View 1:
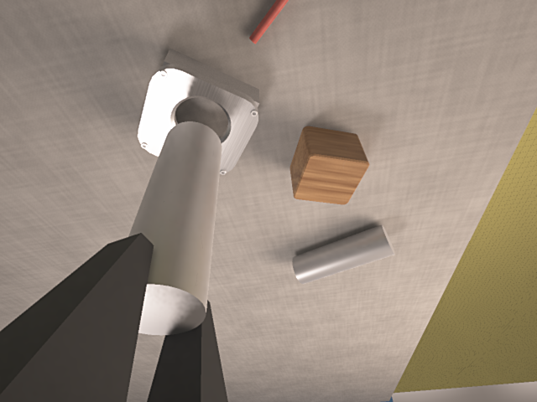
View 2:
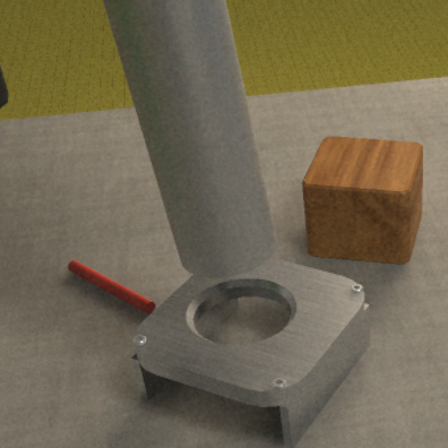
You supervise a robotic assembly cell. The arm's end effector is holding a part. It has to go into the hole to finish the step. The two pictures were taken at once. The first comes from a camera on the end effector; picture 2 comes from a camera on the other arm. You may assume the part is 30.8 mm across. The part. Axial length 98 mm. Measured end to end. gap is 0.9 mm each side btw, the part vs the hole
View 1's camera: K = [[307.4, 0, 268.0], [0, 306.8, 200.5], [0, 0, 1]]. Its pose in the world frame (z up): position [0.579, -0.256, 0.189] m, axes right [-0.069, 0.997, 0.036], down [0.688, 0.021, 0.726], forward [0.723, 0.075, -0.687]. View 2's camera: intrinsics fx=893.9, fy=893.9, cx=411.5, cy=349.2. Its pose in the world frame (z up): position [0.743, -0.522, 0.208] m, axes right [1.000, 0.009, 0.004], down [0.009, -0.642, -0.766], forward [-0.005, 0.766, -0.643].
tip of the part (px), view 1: x=193, y=147
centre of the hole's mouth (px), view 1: x=201, y=124
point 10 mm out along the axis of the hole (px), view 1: x=199, y=133
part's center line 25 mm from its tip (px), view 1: x=187, y=173
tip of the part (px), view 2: x=229, y=250
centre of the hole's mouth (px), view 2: x=241, y=310
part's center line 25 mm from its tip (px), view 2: x=211, y=179
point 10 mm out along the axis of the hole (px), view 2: x=238, y=285
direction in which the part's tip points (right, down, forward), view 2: [0.09, 0.78, 0.62]
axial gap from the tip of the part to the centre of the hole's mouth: 24.7 mm
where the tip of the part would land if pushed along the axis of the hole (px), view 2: x=238, y=312
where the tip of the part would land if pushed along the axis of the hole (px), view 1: x=199, y=122

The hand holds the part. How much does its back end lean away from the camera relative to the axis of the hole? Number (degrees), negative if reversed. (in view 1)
-5.4

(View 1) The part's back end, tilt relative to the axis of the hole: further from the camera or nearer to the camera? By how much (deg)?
nearer, 5.4°

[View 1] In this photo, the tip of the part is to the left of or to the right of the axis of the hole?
left
